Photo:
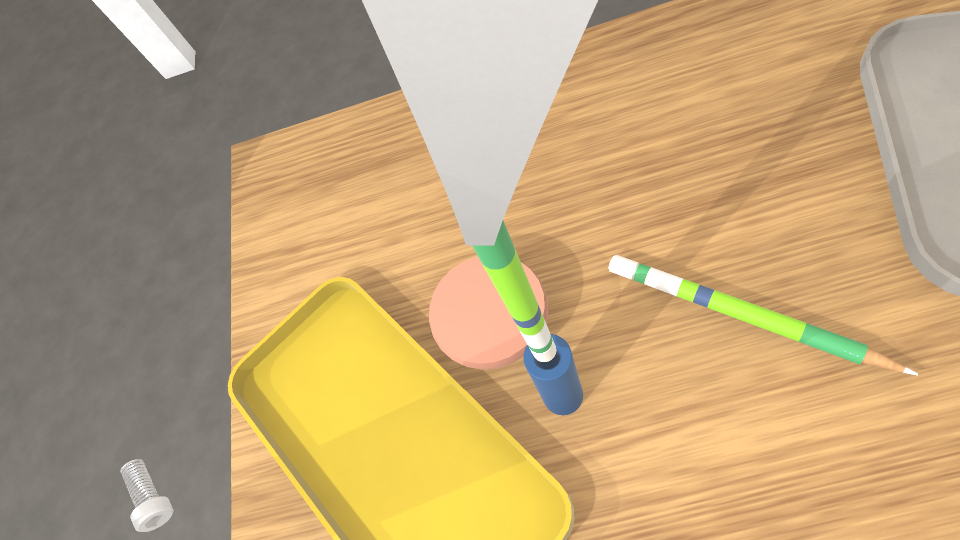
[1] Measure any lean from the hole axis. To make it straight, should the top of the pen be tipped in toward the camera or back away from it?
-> It should be tipped 4 degrees back away from the camera.
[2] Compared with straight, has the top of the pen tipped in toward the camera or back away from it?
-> It has tipped 4 degrees in toward the camera.
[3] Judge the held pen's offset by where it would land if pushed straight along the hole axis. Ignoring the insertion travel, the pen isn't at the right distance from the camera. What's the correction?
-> Move it farther from the camera.
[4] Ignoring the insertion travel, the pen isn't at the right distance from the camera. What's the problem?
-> It's too close to the camera.
